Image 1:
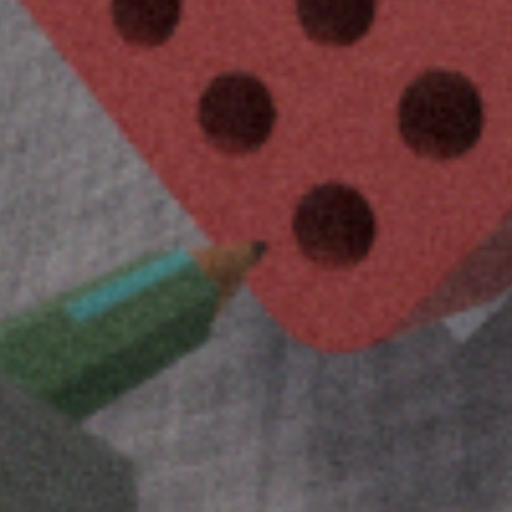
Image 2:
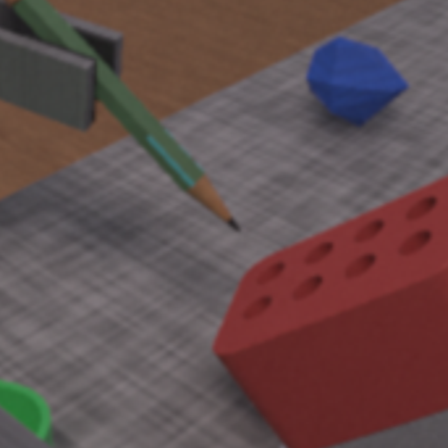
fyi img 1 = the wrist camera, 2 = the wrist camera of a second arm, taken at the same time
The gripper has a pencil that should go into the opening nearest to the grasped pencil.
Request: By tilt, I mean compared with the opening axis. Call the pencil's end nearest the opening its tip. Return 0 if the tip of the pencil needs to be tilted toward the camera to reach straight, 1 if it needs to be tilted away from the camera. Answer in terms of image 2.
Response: 1
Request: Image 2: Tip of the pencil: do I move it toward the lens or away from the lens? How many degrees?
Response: Away from the lens, 7°
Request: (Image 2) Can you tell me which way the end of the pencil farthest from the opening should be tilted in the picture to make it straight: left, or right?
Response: Right
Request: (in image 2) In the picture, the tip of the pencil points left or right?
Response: right
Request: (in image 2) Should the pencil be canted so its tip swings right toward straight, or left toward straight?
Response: Left
